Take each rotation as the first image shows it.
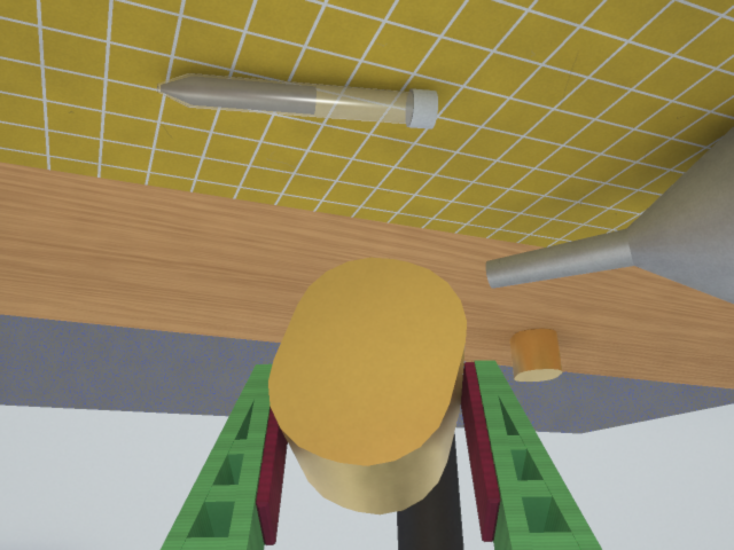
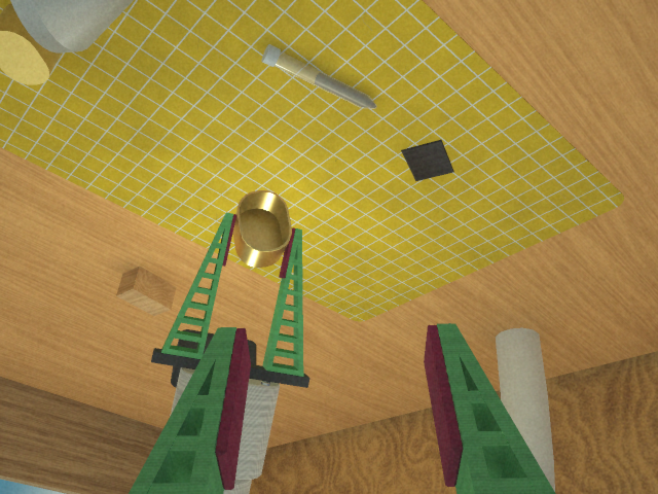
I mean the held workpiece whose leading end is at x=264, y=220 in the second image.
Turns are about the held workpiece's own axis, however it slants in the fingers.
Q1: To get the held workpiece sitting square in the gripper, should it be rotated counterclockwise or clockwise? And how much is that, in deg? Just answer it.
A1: Counterclockwise, 18.1°
